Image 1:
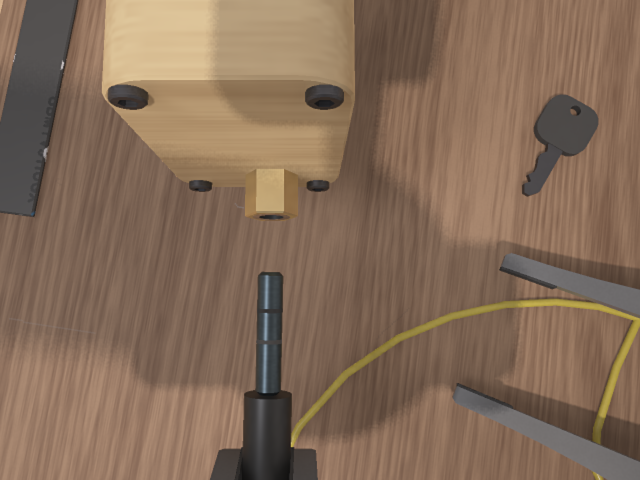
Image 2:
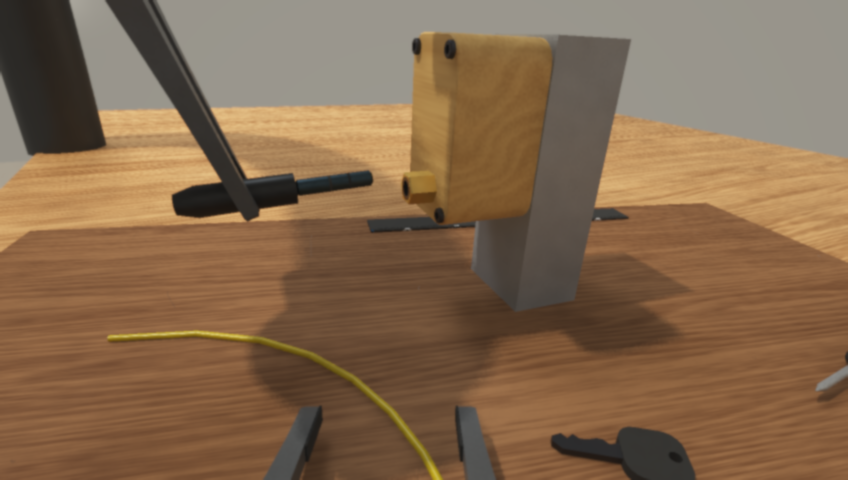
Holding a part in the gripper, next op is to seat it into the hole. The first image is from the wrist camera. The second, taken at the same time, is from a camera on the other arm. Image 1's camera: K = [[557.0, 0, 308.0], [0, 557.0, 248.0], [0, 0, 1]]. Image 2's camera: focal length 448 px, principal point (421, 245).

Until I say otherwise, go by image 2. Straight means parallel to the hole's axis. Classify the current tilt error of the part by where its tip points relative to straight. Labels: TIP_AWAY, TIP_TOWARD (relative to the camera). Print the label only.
TIP_TOWARD
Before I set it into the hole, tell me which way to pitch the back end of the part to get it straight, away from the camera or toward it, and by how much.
Toward the camera by 2°
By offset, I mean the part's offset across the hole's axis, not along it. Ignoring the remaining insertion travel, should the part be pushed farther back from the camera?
Yes.
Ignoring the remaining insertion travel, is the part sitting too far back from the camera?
No.
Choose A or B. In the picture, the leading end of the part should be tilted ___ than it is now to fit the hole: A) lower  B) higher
A
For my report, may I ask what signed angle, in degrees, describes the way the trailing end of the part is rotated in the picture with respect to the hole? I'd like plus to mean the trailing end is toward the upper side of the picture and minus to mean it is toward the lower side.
-4°
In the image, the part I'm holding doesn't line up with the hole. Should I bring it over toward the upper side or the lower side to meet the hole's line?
lower
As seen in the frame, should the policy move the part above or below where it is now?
Below
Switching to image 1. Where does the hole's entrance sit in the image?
(271, 217)
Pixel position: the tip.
(270, 271)
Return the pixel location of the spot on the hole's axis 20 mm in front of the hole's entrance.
(270, 293)
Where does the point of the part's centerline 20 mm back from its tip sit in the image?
(268, 353)
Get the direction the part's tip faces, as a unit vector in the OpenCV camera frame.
[0.02, -1.00, 0.05]
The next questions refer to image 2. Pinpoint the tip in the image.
(371, 177)
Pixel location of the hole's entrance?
(405, 188)
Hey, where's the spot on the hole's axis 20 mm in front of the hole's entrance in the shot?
(359, 192)
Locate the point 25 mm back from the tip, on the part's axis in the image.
(308, 186)
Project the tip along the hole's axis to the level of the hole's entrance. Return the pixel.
(406, 175)
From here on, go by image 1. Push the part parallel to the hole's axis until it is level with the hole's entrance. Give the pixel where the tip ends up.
(271, 213)
